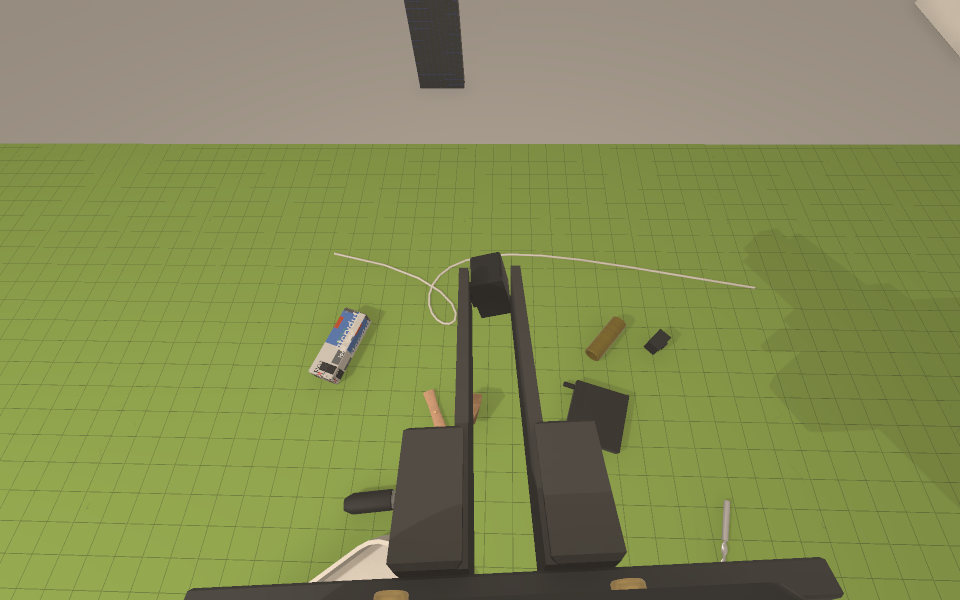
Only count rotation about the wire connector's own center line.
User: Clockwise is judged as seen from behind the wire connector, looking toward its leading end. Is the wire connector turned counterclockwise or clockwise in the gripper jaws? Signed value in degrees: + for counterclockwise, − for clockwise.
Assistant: 12
